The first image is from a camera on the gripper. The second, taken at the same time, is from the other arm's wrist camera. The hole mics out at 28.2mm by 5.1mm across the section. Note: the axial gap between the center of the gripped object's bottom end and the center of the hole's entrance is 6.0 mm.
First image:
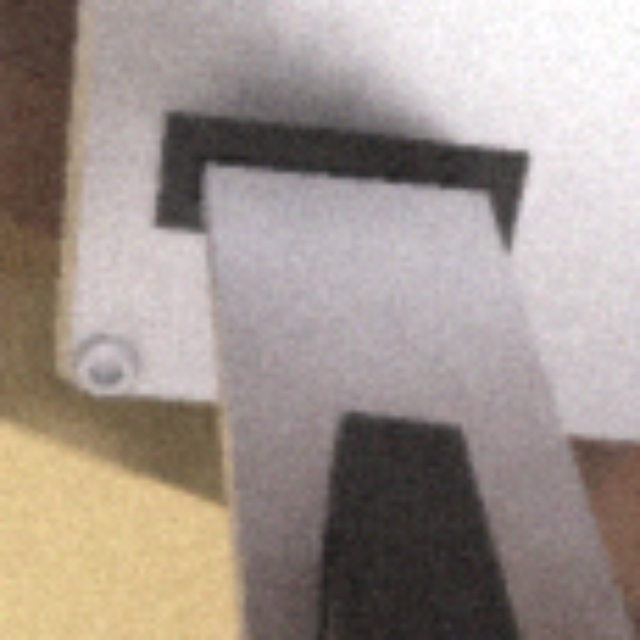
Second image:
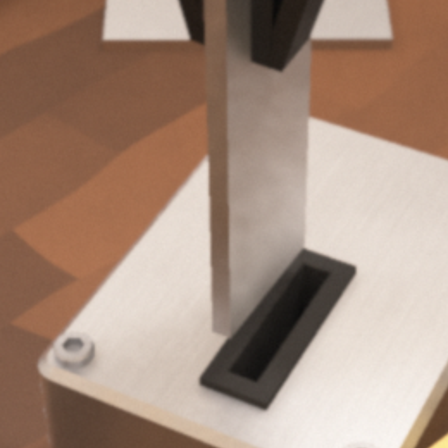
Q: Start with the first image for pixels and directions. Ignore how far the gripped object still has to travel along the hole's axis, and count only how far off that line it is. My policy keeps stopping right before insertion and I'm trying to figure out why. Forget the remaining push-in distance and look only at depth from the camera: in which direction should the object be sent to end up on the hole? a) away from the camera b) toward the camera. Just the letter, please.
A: a
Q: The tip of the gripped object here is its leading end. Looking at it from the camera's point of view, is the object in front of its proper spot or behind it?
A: front
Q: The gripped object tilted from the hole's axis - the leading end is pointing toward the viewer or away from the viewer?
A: away
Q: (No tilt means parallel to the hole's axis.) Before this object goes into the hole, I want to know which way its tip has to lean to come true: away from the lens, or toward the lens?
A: Toward the lens
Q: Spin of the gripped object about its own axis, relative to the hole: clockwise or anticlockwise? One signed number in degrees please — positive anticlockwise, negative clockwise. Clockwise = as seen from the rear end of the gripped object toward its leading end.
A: -1
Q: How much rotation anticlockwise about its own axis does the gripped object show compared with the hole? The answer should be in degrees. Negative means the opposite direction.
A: -1
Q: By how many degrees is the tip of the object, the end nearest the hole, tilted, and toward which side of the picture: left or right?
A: 4° to the left
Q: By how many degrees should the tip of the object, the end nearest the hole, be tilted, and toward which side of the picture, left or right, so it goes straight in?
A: 4° to the right
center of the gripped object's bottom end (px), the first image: (344, 193)
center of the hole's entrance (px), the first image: (341, 194)
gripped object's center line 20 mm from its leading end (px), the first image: (368, 306)
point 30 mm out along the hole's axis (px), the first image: (353, 377)
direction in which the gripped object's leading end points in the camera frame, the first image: [-0.12, -0.55, 0.83]
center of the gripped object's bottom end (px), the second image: (260, 288)
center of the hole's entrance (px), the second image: (281, 319)
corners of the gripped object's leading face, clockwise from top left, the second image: (287, 240), (305, 246), (230, 339), (212, 332)
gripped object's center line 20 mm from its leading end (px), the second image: (260, 189)
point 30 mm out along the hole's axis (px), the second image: (285, 181)
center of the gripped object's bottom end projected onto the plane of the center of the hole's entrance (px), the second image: (259, 313)
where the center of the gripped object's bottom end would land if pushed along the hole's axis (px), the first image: (342, 160)
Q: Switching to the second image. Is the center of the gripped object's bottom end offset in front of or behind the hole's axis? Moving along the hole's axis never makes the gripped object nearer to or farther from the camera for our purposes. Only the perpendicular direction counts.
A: behind
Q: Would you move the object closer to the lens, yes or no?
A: Yes
